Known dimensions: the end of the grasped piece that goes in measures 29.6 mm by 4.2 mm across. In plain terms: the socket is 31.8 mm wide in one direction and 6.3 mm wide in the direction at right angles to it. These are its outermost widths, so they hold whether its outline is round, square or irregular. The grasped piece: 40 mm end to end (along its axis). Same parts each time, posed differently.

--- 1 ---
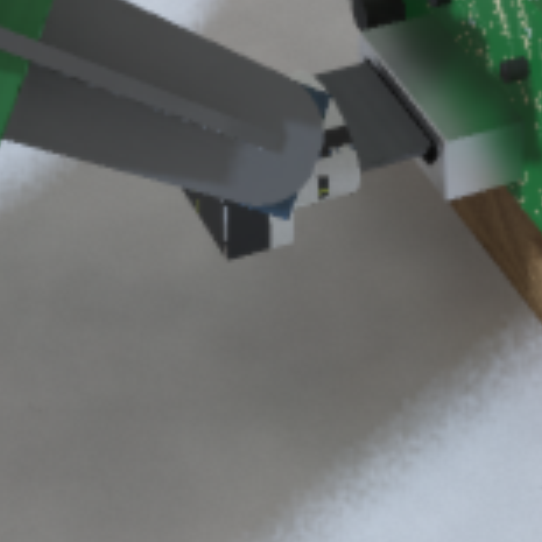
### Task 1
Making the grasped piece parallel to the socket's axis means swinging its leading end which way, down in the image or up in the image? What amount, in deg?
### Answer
0°

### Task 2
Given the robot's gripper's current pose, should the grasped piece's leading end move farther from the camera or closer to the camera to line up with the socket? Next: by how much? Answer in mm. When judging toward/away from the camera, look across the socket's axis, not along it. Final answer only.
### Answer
0 mm

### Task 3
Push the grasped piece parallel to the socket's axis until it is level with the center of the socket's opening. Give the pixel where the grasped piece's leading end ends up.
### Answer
[400, 111]

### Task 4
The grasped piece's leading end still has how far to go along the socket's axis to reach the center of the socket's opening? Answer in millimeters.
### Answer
0 mm

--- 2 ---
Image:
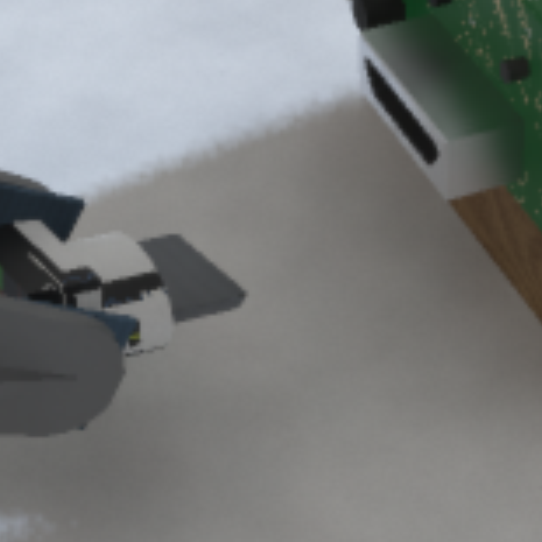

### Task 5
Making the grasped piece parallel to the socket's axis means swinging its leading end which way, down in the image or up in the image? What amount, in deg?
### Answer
3° up

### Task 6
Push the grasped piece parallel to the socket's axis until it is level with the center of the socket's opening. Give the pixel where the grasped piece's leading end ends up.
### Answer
[424, 212]

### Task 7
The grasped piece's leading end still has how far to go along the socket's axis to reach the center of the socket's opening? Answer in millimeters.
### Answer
41 mm

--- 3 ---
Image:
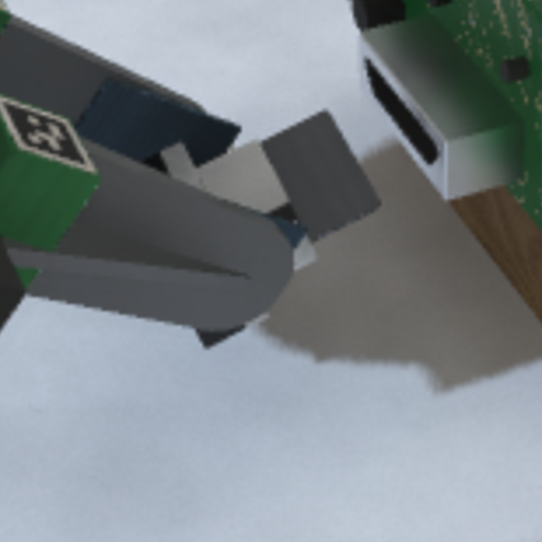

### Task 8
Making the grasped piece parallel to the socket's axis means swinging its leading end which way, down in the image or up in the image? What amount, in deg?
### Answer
12° down

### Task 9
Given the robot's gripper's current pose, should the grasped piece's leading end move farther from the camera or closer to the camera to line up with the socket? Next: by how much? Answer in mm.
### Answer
5 mm closer

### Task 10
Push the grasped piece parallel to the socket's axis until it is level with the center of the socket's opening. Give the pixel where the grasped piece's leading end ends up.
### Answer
[400, 149]

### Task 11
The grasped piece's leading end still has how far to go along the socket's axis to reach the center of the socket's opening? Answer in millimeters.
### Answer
9 mm

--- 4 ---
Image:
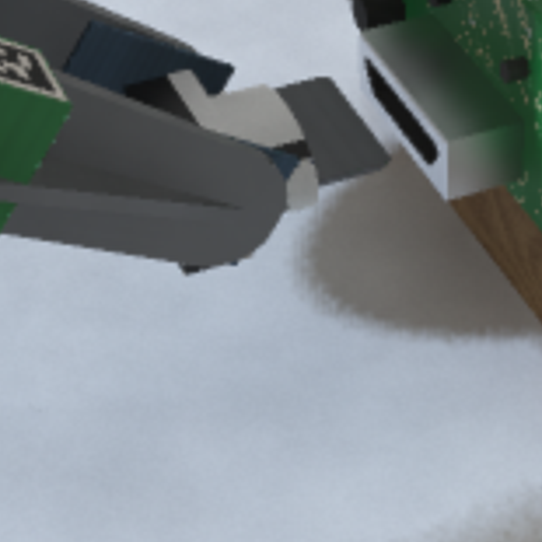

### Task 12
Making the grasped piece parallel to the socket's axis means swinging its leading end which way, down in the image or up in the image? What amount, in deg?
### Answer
0°

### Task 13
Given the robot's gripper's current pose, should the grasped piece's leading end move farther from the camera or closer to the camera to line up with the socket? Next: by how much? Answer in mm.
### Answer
0 mm

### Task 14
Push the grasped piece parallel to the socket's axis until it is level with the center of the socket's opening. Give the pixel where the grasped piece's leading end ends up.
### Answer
[400, 114]

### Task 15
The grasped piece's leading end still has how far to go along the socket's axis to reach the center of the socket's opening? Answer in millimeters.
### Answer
8 mm
